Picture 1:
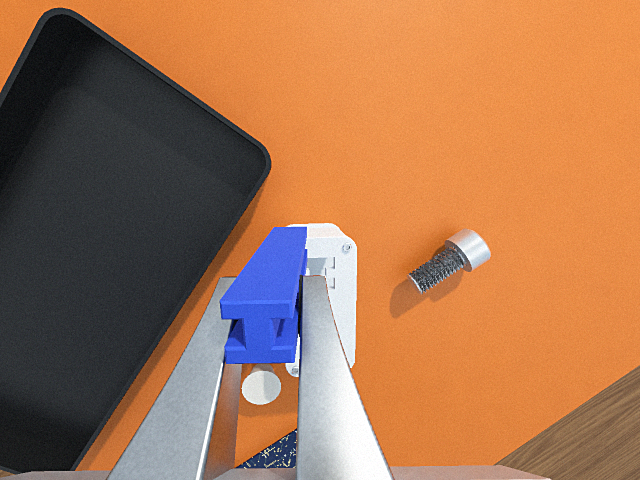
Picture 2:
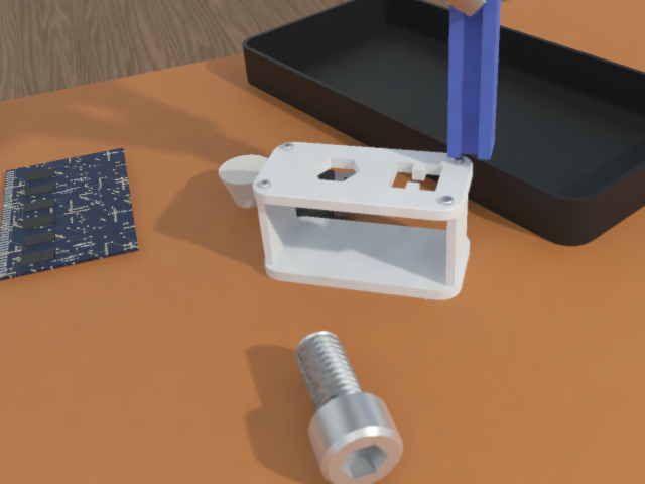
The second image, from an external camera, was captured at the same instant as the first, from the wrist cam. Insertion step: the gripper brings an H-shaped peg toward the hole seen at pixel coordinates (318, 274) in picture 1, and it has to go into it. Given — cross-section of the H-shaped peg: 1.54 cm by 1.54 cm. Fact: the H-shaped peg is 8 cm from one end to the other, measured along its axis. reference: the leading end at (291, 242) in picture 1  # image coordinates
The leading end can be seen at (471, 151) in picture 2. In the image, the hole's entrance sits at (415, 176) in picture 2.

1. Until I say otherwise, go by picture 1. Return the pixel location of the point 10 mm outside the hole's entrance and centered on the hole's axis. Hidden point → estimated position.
(320, 281)
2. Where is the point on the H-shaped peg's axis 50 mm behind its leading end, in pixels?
(276, 281)
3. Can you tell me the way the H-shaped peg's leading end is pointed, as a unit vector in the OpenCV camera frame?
[0.00, -0.24, 0.97]
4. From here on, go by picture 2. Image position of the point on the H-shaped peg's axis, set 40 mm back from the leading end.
(474, 44)
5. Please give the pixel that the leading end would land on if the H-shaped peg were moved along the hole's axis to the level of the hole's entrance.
(470, 161)
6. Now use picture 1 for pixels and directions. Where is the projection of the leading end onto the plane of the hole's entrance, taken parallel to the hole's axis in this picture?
(290, 240)
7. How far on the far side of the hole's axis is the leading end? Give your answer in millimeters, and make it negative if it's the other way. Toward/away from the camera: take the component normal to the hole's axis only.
-21.3
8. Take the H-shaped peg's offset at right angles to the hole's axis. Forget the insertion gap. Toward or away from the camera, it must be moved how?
Away from the camera
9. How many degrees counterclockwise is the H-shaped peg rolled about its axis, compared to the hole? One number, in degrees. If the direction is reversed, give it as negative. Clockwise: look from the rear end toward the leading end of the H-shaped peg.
0
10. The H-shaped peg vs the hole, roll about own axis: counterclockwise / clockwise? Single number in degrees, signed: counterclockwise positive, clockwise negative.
0
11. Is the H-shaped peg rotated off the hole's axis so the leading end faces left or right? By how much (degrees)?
Right, 8°
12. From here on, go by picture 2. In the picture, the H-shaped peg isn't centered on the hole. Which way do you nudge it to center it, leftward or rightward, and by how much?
Leftward, 20.1 mm
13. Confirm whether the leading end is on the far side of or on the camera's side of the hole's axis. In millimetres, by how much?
Far side, 10.4 mm
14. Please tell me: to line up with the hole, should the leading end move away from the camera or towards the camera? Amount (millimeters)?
Towards, 10.4 mm
